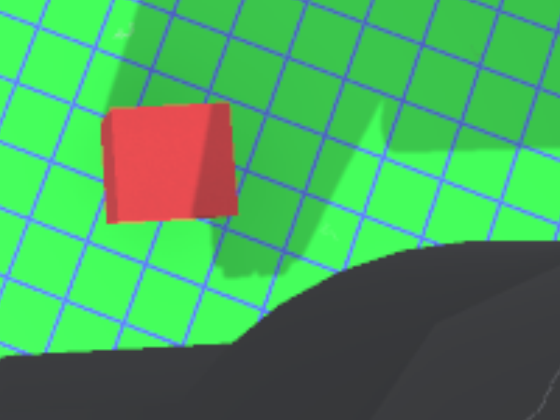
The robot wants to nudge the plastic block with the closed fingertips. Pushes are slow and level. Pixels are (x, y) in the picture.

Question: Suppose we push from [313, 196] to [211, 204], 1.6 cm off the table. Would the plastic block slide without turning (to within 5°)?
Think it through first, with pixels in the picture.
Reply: In the picture, it goes mostly left.
The center of mass is at [164, 166].
The push's line passes below the center of mass.
Pushing left, below the center of mass, turns it clockwise.
Answer: No
